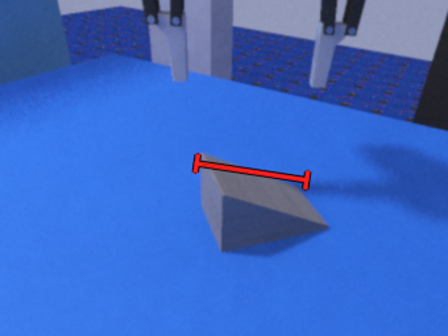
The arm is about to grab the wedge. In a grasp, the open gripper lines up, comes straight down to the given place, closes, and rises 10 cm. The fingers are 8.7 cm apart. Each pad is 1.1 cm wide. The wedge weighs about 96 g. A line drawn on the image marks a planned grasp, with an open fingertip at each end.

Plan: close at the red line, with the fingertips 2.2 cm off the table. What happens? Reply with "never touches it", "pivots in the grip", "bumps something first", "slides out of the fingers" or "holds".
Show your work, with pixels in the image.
Open fingertips: [196, 163] and [306, 180]
Way in: clear.
The fingers overlap it by 0.5 cm from their tips.
They meet a corner or a slope.
That's too steep for friction to hold.
Answer: slides out of the fingers
